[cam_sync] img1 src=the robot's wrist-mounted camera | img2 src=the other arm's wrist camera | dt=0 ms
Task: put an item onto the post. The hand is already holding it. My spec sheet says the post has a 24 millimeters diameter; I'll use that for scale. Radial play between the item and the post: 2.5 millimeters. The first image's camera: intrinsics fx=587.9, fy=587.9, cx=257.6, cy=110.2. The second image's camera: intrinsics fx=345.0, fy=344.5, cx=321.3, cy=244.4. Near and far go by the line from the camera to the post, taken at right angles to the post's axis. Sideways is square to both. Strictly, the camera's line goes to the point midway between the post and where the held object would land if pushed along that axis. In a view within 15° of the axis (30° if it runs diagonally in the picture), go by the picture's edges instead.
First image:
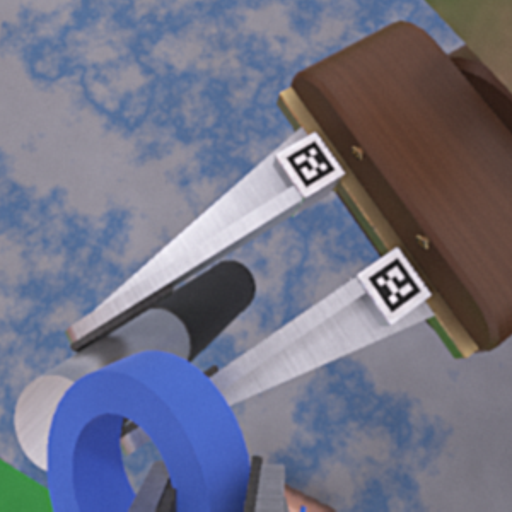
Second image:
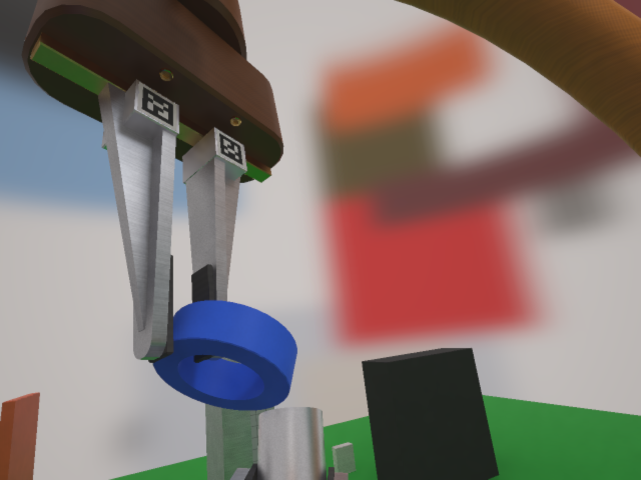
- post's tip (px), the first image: (55, 424)
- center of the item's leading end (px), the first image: (167, 456)
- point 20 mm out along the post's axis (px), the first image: (0, 467)
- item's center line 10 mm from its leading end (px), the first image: (135, 478)
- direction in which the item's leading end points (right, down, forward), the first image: [0.54, 0.05, 0.84]
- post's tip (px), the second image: (290, 413)
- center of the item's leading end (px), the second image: (221, 379)
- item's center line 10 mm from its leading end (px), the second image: (230, 352)
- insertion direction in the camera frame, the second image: [0.07, 0.80, -0.59]
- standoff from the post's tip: 7.3 mm
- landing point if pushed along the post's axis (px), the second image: (218, 403)
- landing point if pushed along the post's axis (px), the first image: (179, 440)
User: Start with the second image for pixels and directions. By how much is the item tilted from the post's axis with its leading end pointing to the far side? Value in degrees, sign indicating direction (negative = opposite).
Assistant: -11
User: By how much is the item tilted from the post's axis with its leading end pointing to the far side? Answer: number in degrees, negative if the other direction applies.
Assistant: -11
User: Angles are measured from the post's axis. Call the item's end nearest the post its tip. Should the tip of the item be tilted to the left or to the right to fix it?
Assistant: The tip should be tilted to the right.
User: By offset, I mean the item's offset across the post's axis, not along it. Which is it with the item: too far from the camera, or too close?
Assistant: Too close to the camera, 22.8 mm.
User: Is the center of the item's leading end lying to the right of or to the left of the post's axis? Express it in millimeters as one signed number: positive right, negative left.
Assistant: -24.8
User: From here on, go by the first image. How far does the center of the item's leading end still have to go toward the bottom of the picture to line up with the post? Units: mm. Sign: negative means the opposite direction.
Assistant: -23.4
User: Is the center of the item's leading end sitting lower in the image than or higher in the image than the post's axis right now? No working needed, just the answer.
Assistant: lower
